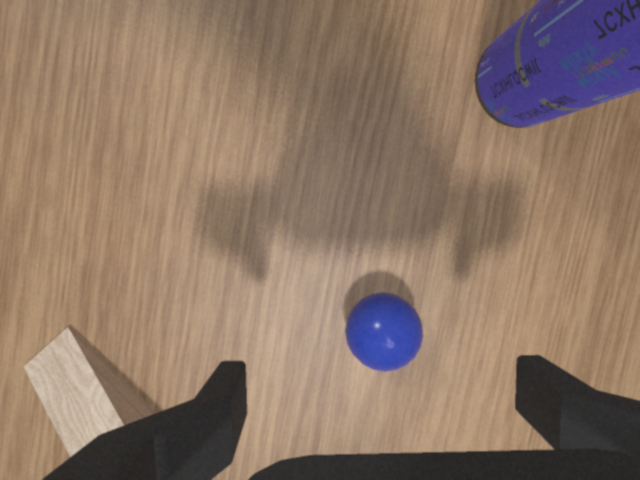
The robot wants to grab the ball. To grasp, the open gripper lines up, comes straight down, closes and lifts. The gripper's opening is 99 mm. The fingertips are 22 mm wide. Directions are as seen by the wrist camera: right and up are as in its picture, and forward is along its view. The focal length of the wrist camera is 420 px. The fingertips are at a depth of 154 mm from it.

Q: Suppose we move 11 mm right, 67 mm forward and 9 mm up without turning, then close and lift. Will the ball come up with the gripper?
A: Yes

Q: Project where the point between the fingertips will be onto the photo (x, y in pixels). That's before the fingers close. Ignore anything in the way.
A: (384, 325)

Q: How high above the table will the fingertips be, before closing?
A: 25 mm
